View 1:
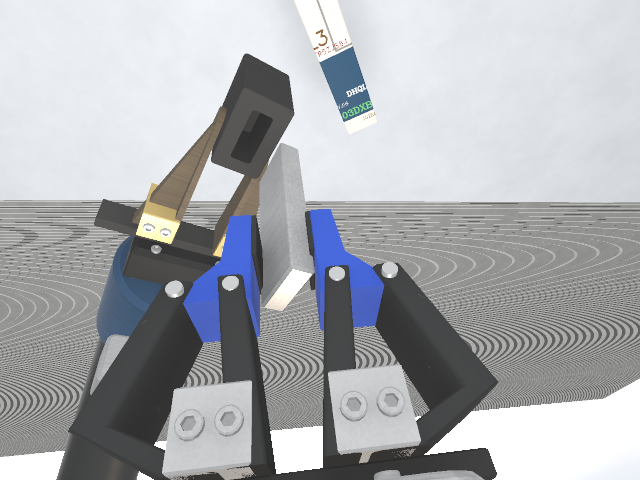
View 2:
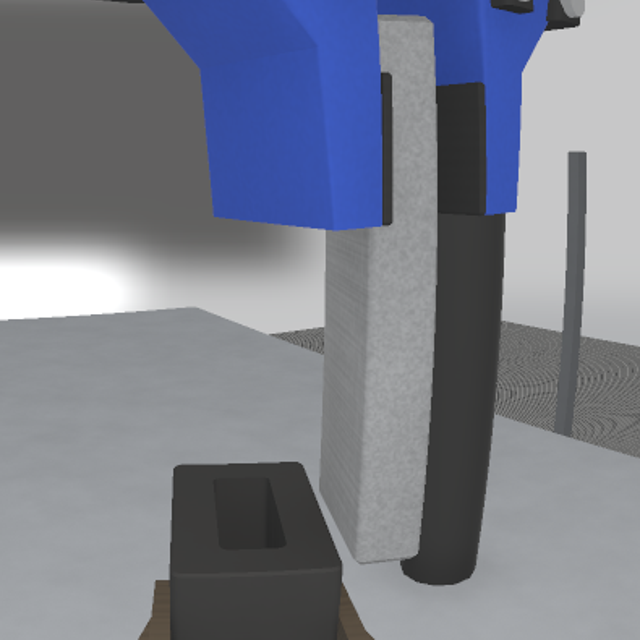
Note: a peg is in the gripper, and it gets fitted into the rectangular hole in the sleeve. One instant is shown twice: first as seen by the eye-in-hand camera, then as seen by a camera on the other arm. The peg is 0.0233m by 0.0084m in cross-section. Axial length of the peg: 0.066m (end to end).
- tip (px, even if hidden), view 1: [278, 165]
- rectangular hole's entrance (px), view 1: [251, 138]
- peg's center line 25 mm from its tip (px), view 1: [280, 204]
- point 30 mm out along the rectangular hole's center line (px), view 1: [250, 185]
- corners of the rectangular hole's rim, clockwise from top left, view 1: [252, 109], [273, 118], [249, 164], [229, 156]
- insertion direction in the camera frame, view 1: [-0.12, -0.74, 0.66]
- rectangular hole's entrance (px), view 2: [246, 510]
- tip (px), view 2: [364, 524]
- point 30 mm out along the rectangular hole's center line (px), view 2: [249, 310]
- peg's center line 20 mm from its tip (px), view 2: [372, 390]
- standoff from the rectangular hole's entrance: 0.1 mm
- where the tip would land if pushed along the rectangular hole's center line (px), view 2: [363, 525]
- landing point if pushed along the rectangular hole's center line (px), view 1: [278, 165]
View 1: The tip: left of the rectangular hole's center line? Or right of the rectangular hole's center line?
right
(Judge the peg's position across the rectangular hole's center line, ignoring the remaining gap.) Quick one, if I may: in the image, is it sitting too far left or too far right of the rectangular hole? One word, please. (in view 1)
right
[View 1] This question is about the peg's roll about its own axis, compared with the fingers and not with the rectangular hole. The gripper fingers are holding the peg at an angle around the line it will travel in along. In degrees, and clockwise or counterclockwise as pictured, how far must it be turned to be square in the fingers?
29 degrees, counterclockwise
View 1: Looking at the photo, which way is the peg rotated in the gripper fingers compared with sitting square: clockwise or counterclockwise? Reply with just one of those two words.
clockwise
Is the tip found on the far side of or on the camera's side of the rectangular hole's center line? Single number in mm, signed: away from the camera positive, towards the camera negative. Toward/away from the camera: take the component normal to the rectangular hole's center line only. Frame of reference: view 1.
13.3
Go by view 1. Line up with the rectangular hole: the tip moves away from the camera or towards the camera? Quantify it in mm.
13.3 mm towards
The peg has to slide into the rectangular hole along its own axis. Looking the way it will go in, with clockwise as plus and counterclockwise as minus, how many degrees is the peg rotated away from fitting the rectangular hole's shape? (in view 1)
-2°
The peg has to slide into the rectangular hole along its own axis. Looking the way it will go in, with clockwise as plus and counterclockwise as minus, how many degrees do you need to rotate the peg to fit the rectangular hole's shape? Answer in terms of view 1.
+2°
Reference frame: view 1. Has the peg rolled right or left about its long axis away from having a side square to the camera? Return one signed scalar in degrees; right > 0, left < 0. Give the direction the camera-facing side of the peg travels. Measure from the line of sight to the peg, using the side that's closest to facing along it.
28
